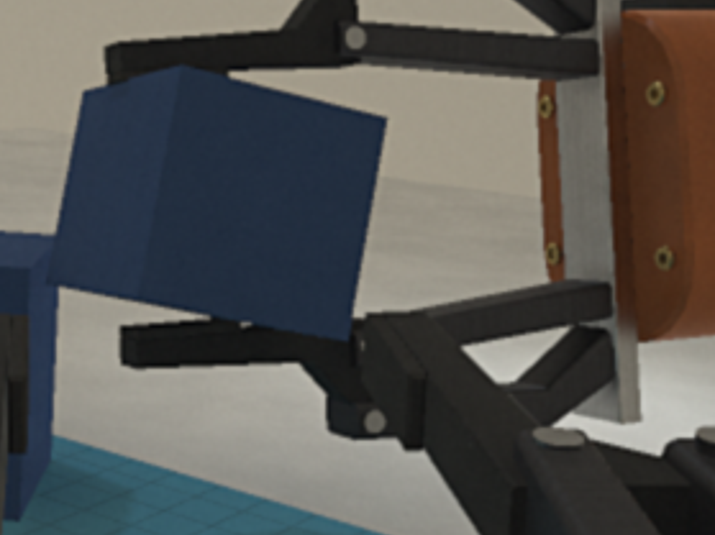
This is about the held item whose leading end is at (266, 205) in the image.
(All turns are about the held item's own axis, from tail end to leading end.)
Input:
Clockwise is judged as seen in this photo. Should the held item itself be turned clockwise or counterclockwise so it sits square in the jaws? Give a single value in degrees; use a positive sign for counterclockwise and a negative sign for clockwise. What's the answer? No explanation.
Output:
15
